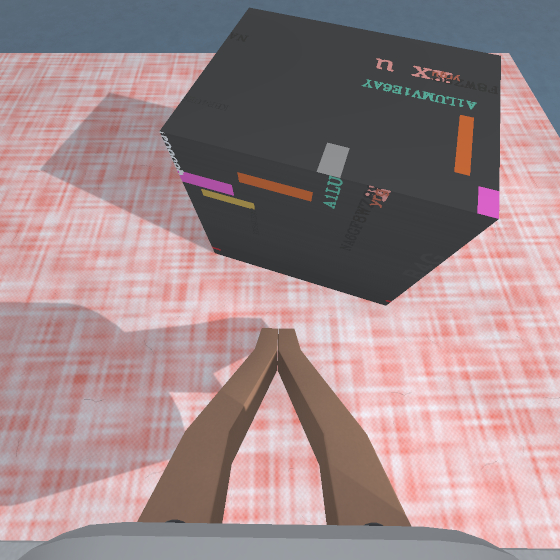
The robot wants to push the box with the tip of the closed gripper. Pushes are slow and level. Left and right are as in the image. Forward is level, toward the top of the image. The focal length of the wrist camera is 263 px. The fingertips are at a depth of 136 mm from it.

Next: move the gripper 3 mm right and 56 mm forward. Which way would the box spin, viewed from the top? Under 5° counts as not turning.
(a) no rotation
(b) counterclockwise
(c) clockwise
c

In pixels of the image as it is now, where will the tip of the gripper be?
(283, 243)

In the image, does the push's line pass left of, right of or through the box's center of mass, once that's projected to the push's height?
Left of it
